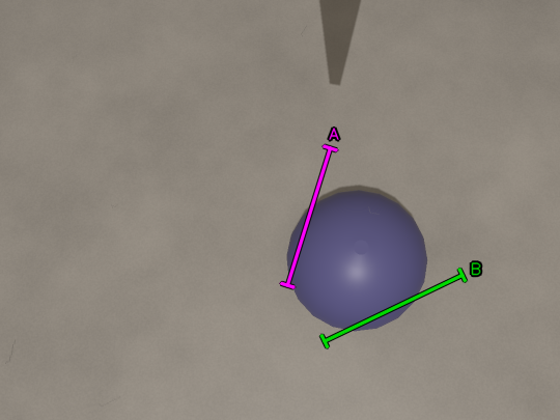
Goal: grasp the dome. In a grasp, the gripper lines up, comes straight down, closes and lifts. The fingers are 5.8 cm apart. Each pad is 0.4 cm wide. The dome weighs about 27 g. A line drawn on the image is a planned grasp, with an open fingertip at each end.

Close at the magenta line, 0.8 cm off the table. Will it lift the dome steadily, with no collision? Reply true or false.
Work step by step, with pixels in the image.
Open fingertips: (287, 285) and (330, 148)
Way in: clear.
The fingers overlap it by 1.1 cm from their tips.
They only catch its edge, so the first finger pushes it aside.
Answer: false
